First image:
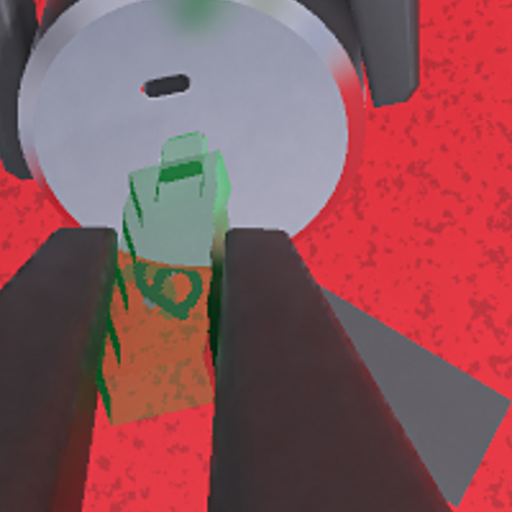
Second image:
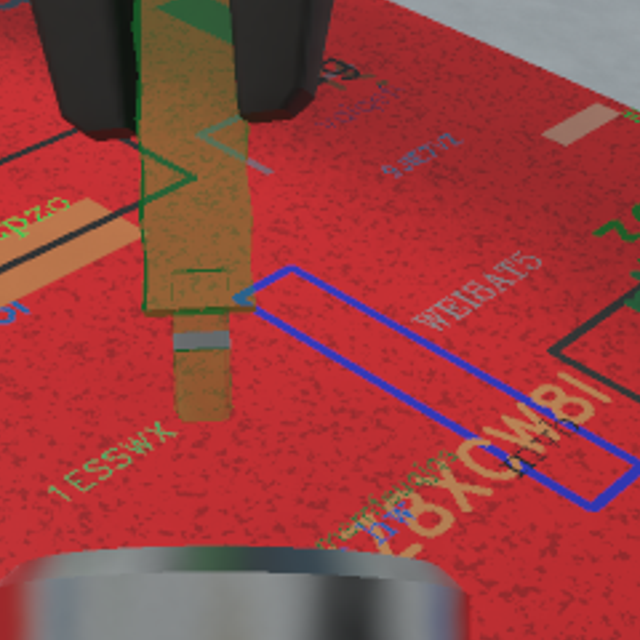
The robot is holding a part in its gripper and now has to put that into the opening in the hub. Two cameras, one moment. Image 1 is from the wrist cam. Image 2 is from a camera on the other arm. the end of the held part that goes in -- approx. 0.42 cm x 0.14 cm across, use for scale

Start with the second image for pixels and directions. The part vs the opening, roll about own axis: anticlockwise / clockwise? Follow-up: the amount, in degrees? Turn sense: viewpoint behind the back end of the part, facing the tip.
anticlockwise, 1 deg

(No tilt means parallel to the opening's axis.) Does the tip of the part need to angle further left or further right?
Further left

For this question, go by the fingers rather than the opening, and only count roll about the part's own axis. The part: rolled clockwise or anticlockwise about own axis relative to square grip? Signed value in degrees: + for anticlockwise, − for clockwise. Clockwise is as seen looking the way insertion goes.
15

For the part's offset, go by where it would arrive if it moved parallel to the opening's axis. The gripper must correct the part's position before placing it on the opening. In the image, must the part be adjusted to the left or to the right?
To the right

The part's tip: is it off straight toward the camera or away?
Away, by 7°.

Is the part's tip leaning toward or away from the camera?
It's leaning away from the camera.
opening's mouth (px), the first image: [166, 87]
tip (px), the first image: [185, 140]
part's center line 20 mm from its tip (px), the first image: [172, 248]
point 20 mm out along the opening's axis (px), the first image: [148, 207]
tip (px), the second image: [204, 421]
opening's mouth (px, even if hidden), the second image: [237, 563]
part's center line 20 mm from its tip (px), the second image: [194, 151]
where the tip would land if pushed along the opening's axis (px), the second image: [201, 563]
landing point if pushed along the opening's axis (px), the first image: [191, 82]

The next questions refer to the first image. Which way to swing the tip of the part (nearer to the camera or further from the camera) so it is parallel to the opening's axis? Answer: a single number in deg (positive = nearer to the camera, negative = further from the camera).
8

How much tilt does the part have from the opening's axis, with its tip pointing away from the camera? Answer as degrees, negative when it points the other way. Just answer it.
8
